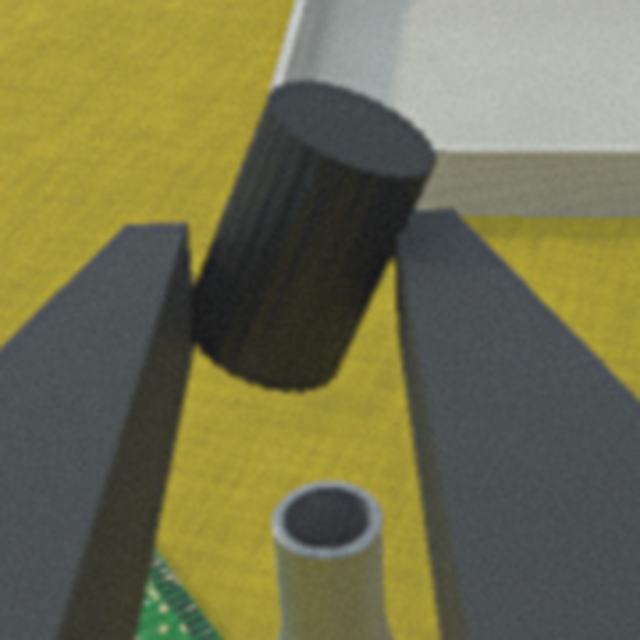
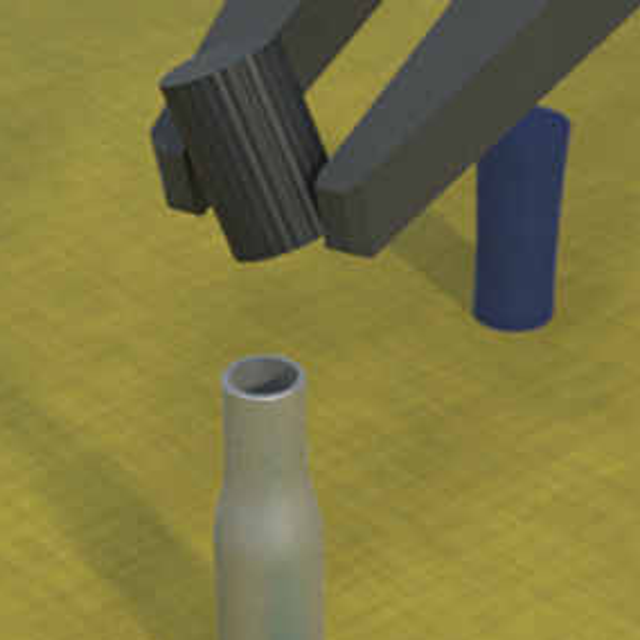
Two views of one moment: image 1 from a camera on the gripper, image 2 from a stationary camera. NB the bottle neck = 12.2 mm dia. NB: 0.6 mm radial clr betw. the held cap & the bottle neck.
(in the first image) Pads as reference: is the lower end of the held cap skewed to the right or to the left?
Left
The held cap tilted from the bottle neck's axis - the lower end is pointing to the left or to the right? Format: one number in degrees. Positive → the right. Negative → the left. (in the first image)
-24
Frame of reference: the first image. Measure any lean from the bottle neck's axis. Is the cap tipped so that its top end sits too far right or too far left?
right
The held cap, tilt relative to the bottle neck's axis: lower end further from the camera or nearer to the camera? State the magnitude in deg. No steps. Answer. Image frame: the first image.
Nearer, 1°
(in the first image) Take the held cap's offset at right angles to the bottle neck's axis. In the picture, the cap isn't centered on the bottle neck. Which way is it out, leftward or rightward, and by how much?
Leftward, 5 mm
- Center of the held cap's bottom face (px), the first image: (262, 339)
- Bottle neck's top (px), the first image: (327, 517)
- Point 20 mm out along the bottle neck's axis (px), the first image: (318, 373)
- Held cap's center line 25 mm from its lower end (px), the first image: (352, 130)
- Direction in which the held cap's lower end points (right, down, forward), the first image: [-0.37, 0.81, 0.46]
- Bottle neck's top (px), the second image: (263, 375)
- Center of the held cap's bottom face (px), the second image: (291, 233)
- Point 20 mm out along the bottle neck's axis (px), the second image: (259, 251)
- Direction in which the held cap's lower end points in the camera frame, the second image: [0.40, 0.83, 0.38]
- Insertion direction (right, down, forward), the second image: [0.05, 0.80, 0.60]
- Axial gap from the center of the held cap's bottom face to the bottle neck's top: 24 mm
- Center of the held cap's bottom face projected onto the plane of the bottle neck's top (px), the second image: (294, 386)
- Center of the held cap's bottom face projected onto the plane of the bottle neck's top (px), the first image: (278, 517)
